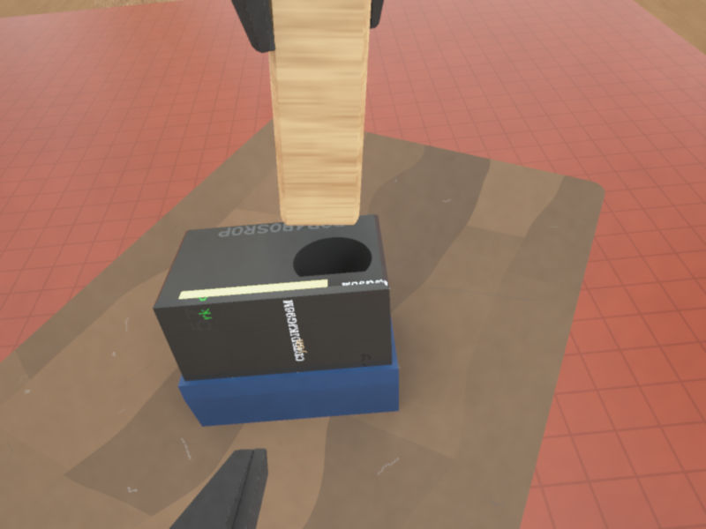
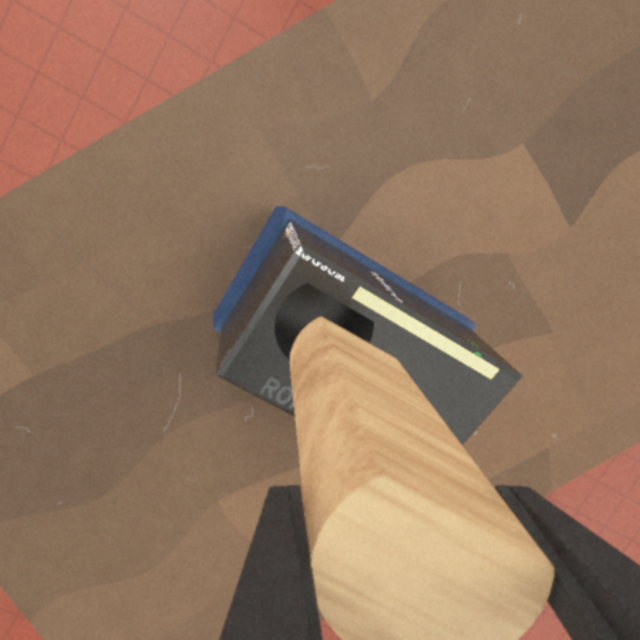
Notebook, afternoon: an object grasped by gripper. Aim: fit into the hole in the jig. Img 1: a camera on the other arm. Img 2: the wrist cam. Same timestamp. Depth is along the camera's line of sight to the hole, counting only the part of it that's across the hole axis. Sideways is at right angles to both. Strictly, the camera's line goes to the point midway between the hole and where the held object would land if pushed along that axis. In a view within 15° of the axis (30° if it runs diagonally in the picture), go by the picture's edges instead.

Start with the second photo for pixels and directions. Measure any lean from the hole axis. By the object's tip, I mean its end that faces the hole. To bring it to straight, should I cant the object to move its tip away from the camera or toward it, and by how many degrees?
Tip toward the camera, 8°
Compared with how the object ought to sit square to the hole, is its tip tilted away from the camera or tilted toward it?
Away from the camera
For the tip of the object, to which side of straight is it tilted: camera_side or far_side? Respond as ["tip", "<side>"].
["tip", "far_side"]
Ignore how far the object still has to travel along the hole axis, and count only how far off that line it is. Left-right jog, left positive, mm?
1.2 mm
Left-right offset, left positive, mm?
-1.2 mm
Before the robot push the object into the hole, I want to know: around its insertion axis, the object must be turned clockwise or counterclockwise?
Clockwise
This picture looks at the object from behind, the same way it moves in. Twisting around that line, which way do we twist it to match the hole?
Clockwise.
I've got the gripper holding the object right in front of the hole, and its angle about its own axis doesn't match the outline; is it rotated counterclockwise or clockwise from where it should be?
It's rotated 2° counterclockwise from where it should be.
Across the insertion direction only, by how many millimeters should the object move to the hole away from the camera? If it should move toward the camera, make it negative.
-2.1 mm
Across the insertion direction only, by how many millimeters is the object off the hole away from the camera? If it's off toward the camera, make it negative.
+2.1 mm
